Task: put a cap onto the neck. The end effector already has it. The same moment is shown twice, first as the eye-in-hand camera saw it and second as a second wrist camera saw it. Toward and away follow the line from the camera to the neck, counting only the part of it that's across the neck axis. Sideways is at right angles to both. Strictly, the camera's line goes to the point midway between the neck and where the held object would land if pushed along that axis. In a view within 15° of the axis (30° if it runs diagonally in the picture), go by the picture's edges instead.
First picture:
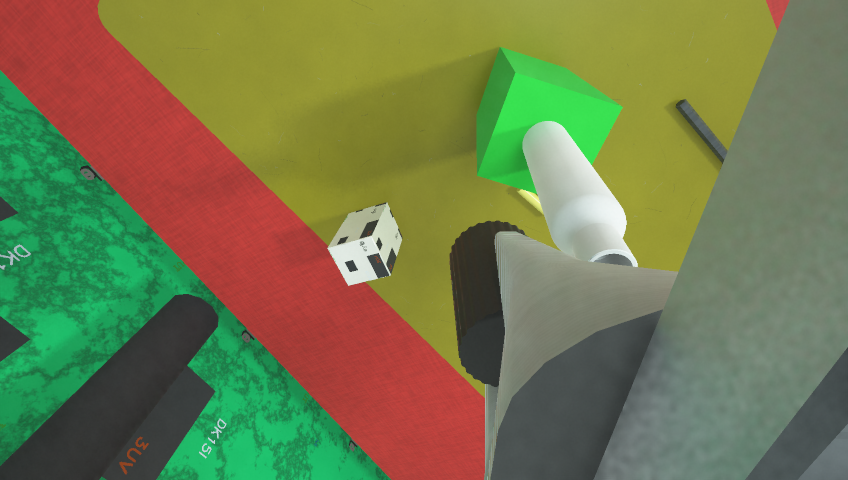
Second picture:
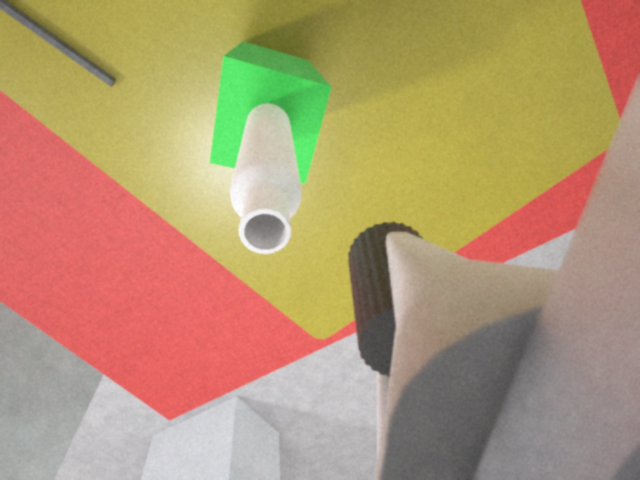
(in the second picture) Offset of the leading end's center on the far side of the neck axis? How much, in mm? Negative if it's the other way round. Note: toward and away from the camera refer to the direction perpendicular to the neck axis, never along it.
+10.7
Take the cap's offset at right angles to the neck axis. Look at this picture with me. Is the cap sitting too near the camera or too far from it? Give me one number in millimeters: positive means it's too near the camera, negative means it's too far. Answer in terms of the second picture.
-10.7 mm
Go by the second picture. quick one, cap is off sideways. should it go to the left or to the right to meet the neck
to the left
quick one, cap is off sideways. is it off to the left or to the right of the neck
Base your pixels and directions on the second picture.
to the right
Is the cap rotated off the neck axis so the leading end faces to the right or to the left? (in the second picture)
right
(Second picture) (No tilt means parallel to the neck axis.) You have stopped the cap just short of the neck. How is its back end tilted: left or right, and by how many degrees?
Left, 6°
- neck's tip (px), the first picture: [610, 271]
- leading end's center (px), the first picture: [490, 257]
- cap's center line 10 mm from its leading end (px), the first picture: [498, 285]
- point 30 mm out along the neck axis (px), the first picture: [665, 379]
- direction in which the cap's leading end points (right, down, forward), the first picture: [0.00, -0.51, 0.86]
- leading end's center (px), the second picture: [386, 256]
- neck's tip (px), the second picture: [265, 232]
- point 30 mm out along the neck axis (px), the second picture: [262, 327]
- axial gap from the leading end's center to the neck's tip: 5.0 mm
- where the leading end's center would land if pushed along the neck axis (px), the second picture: [381, 244]
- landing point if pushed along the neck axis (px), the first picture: [490, 245]
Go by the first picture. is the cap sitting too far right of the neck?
no
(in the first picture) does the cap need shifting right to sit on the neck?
yes
